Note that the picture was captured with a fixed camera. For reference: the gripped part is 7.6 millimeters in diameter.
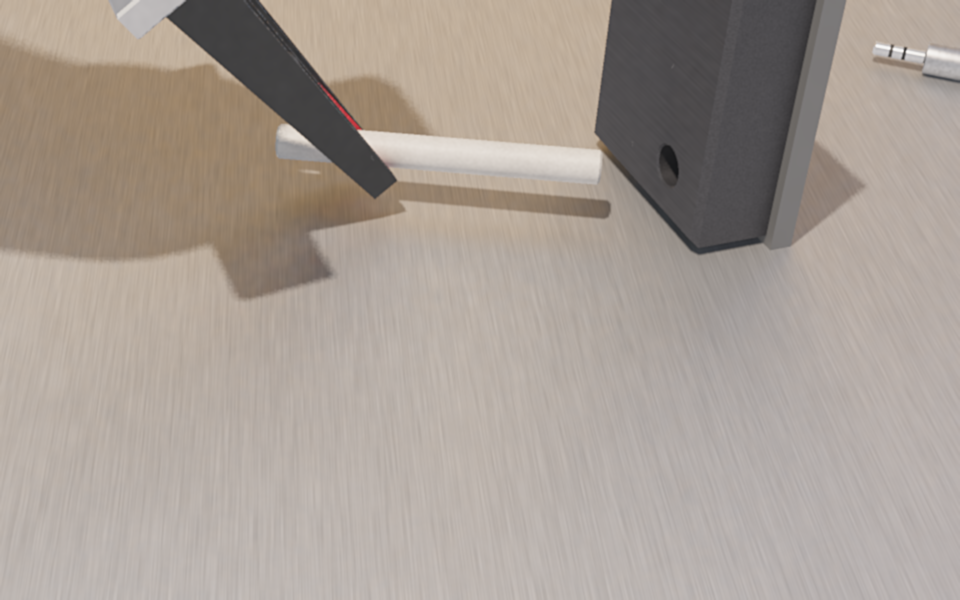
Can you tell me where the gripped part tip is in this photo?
(600, 167)

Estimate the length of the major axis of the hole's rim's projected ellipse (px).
42

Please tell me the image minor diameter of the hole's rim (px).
20

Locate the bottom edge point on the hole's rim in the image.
(670, 186)

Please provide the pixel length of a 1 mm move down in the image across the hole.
4.6

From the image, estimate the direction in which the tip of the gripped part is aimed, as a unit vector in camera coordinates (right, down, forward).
[1.00, 0.08, -0.02]

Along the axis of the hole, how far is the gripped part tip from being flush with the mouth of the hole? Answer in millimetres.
13.9 mm

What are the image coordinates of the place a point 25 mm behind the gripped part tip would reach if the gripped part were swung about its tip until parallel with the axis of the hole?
(496, 184)

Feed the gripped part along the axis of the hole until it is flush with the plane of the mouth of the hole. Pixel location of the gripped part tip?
(656, 158)

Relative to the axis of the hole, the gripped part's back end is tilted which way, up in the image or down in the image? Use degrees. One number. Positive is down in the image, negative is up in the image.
-14

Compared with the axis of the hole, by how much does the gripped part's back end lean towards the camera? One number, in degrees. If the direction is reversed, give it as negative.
-23

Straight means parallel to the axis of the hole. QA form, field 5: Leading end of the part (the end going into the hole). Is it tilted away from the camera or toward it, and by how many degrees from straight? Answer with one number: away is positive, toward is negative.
-23°

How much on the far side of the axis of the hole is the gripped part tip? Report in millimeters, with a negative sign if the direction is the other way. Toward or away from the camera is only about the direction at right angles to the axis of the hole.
4.5
